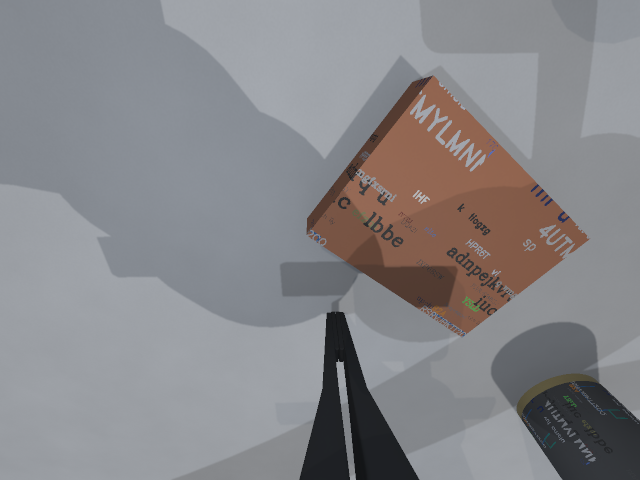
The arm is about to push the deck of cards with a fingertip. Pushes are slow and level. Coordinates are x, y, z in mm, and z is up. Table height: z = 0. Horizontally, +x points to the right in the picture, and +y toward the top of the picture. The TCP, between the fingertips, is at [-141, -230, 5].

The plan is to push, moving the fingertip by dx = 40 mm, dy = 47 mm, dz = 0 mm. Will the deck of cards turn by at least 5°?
No

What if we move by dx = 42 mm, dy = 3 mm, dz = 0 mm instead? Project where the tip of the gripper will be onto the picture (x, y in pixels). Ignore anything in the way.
[417, 310]

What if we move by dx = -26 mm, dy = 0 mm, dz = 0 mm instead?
[283, 317]

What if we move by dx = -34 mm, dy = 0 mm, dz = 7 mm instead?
[266, 328]

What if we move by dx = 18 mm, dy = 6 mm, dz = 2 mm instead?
[372, 309]

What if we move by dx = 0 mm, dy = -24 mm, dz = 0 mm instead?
[333, 350]
